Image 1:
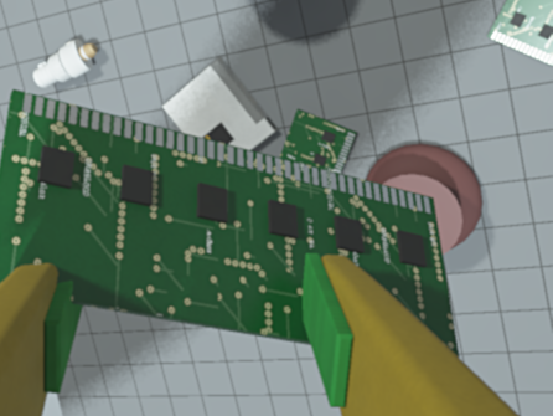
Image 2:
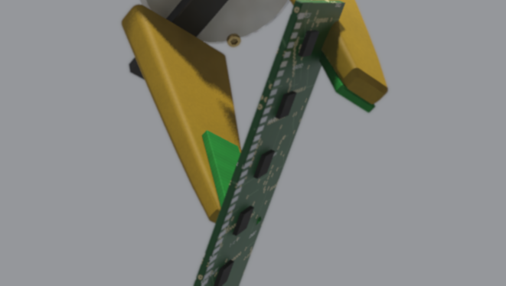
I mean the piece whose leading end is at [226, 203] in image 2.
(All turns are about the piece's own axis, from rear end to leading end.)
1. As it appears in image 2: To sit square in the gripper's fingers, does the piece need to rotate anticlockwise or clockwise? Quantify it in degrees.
23° clockwise
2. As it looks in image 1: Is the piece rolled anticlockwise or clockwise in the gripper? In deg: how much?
23° clockwise
